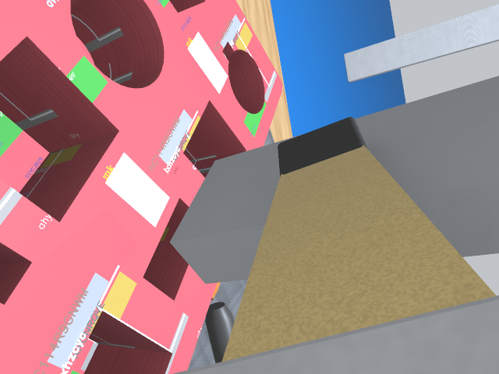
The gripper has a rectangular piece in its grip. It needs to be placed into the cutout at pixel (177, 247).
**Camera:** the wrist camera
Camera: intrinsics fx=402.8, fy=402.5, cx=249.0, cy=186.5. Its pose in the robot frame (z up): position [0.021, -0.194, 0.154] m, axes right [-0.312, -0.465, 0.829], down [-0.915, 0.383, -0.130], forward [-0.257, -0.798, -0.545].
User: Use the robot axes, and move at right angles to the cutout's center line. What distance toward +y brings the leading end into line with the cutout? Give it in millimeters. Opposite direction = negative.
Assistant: -14.7

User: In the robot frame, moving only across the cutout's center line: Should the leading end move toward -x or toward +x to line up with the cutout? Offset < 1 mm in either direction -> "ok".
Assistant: -x

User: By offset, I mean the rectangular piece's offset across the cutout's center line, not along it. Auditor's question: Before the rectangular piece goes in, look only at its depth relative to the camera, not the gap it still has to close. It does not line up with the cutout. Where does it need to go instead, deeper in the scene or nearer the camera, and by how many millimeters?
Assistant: Deeper in the scene, 20.1 mm

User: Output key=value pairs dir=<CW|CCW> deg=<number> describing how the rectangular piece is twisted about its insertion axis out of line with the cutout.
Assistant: dir=CW deg=9.1

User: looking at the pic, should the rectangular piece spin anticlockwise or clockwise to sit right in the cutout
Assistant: anticlockwise

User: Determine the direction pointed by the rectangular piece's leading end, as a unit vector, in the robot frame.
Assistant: [-0.06, 0.06, -1.00]

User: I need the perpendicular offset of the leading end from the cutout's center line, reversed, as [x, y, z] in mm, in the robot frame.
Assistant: [-16.2, -14.7, 0.0]

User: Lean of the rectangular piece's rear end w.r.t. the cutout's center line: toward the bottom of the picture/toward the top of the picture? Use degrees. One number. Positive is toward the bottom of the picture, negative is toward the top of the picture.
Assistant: -4.4

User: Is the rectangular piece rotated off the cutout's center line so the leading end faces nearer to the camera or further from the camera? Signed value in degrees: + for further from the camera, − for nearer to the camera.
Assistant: -1.8

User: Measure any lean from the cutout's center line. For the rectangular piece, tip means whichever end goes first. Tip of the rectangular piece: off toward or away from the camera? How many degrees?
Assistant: Toward, 1.8°

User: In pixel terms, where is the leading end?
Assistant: (210, 218)

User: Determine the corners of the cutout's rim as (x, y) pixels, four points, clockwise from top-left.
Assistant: (179, 197), (204, 223), (174, 300), (142, 277)

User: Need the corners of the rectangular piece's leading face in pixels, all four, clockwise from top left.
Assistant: (214, 160), (241, 199), (205, 283), (169, 242)

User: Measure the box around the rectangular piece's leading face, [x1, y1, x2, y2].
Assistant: [169, 160, 241, 283]

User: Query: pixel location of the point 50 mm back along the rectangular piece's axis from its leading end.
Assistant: (390, 180)

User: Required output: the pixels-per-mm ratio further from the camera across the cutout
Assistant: 1.9

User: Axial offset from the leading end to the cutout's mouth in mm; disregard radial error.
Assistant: 33.0 mm

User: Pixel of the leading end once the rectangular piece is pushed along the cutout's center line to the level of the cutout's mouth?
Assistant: (132, 226)
